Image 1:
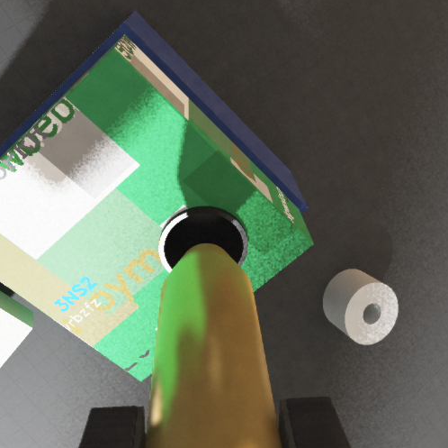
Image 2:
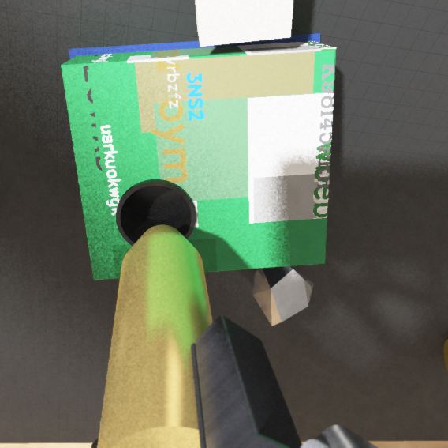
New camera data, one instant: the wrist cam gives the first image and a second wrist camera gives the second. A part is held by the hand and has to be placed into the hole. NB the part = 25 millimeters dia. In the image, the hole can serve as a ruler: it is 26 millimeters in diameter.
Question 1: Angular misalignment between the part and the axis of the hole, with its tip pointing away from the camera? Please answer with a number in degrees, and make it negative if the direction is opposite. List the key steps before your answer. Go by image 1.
If it were straight, the part would be seen about 35° from end-on
It's seen about 33° from end-on
Its tail end leans 35 - 33 = 2° nearer to the camera, so its tip points further from the camera
Answer: 2
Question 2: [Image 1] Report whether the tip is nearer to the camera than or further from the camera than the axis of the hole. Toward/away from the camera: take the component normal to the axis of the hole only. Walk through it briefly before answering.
Image 1: tip at (205, 264), hole at (203, 248)
Image 2: tip at (162, 243), hole at (155, 218)
Let g be the gap along the axis, d the offset away from image 1's camera, and s the offset to the right in image 1
s ≈ 0.3 mm
In image 1 it looks 4.7 mm out along the axis: 0.55 g + 0.83 d = 4.7
In image 2 it looks 8.3 mm out along the axis: 0.48 g - 0.47 d + 0.75 s = 8.3
Solving: g = 13.6 mm, d = -3.3 mm
Answer: Nearer
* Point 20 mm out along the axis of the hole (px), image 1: (206, 287)
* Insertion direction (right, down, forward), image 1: [-0.08, -0.36, 0.93]
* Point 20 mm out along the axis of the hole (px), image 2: (153, 248)
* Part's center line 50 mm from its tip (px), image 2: (164, 364)
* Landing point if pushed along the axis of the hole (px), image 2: (162, 223)
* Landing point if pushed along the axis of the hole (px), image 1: (204, 239)
